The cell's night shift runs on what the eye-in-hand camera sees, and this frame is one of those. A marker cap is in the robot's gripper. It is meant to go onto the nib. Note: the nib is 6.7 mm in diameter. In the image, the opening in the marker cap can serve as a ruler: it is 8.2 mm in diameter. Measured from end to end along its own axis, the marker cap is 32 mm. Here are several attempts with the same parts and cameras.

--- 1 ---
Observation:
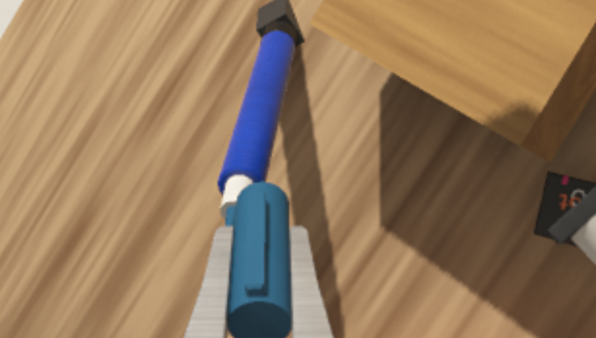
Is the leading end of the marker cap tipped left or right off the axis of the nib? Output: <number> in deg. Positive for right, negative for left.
-7
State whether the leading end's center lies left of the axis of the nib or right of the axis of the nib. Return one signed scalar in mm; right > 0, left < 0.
5
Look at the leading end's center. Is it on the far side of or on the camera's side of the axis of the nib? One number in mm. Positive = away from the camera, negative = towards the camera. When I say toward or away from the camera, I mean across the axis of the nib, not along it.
-10
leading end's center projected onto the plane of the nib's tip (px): (262, 200)

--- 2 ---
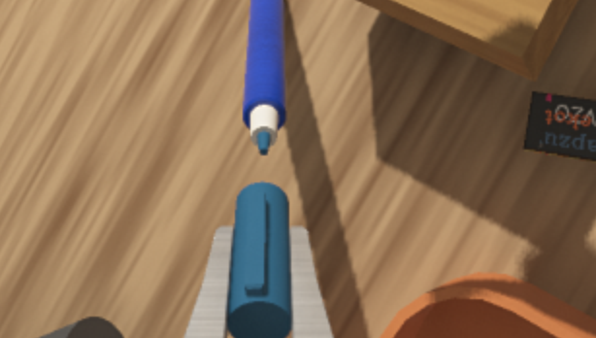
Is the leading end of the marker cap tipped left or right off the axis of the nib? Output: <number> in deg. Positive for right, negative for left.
0
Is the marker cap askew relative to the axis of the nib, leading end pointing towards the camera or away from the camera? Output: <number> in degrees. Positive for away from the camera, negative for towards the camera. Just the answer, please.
0
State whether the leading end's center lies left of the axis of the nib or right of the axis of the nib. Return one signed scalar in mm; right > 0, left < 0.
0
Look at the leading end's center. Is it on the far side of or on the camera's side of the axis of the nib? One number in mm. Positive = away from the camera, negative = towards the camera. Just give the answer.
0
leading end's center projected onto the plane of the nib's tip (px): (263, 152)

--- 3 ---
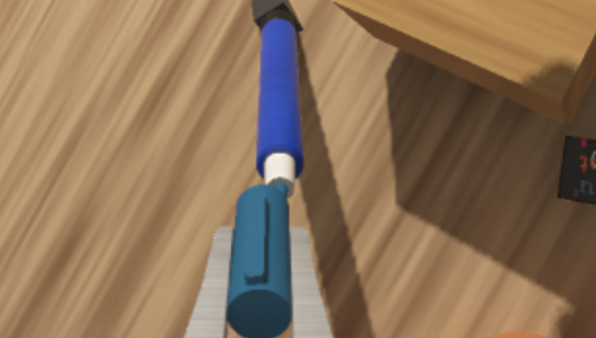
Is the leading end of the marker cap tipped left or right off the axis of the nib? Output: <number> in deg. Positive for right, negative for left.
0
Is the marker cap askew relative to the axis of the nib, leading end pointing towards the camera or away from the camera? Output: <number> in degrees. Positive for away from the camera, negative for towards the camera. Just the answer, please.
3
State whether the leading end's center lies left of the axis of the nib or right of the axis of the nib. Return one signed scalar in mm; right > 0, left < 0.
-4
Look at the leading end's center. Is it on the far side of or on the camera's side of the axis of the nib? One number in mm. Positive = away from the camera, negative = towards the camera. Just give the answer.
0
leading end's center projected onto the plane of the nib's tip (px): (262, 205)

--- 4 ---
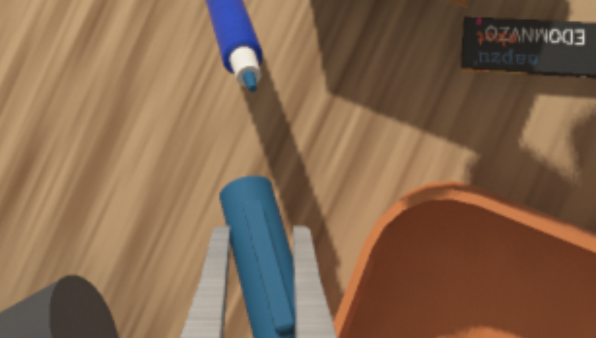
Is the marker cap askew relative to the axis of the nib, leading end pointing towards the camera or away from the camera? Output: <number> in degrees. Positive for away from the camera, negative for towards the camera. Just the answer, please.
-21
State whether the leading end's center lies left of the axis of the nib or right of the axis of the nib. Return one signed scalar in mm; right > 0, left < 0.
-8
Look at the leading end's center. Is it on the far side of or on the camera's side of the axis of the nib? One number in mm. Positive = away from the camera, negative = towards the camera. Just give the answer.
-2
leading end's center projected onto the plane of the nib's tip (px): (220, 91)

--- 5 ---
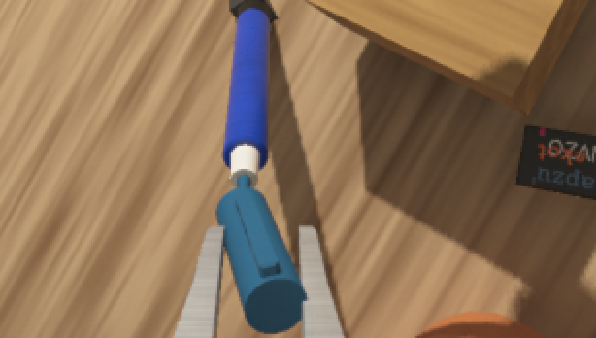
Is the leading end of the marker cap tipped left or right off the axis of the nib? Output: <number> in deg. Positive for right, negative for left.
-12
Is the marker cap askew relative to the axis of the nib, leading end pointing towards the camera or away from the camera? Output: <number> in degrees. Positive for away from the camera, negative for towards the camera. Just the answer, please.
10
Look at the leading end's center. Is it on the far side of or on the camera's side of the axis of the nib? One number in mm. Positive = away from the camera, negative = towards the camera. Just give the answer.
-3
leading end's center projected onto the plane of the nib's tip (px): (243, 185)

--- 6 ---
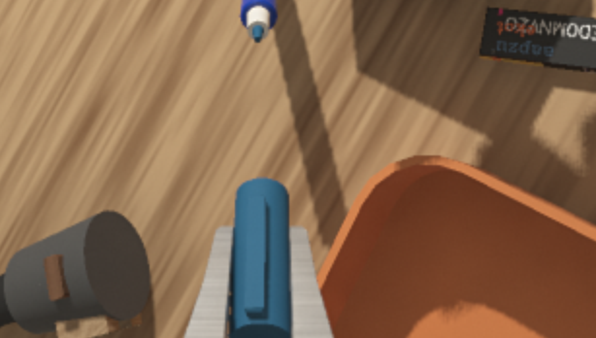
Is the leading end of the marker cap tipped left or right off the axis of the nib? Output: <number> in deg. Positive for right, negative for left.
-1
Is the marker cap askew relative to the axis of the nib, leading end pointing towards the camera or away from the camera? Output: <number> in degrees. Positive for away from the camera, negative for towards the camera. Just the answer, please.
-11
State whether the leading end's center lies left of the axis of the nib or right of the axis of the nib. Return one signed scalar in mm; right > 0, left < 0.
2
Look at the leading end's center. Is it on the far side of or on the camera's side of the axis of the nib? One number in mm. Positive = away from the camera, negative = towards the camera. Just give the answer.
3
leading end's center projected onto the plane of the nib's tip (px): (265, 50)
